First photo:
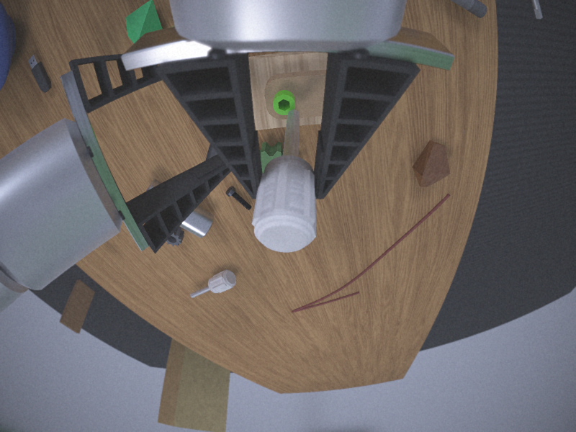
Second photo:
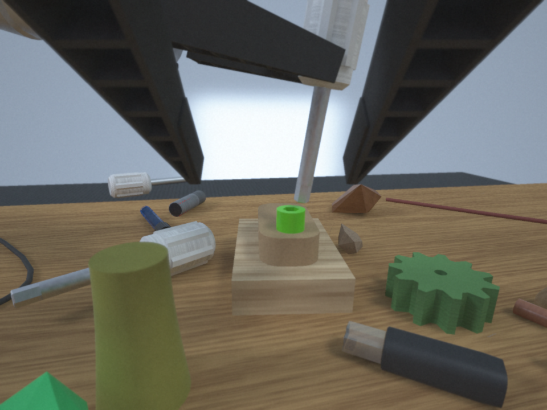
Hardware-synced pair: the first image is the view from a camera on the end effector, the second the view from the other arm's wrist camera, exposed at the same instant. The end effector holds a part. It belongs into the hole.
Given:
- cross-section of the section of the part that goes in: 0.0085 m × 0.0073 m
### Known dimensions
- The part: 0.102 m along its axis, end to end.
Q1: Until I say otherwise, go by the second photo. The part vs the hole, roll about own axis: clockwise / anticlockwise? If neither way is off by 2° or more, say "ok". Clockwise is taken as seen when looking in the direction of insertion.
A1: clockwise
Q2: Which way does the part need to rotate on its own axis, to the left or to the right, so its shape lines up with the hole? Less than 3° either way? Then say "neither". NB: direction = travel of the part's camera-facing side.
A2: right
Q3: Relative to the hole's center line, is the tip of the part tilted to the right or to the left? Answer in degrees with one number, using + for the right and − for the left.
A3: -7.8
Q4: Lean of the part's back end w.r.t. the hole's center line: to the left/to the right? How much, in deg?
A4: 7.8° right
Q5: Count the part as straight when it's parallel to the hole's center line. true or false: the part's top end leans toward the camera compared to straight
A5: true
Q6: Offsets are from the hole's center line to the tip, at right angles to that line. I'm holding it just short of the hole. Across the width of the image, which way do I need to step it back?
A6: To the left.
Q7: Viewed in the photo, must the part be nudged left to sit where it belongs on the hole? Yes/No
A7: Yes
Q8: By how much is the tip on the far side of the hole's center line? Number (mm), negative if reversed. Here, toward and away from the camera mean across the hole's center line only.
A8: 6.7
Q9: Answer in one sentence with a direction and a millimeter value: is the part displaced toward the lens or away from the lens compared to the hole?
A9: It is displaced 6.7 mm away from the lens.
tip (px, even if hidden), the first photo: (293, 114)
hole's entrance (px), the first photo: (284, 105)
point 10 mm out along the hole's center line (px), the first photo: (283, 110)
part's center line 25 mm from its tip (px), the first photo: (292, 133)
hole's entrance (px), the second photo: (290, 209)
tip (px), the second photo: (301, 201)
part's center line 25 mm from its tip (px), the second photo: (309, 156)
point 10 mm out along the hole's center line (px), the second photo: (291, 190)
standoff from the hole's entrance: 2.8 mm
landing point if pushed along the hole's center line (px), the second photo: (301, 205)
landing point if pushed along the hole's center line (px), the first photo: (293, 112)
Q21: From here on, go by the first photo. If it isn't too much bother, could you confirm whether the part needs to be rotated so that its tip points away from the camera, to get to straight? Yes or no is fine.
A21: Yes
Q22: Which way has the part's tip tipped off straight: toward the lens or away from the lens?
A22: Toward the lens, by 7.7°.
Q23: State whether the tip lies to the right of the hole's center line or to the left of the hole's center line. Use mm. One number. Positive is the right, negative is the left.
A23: 6.5
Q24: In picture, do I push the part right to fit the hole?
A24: No
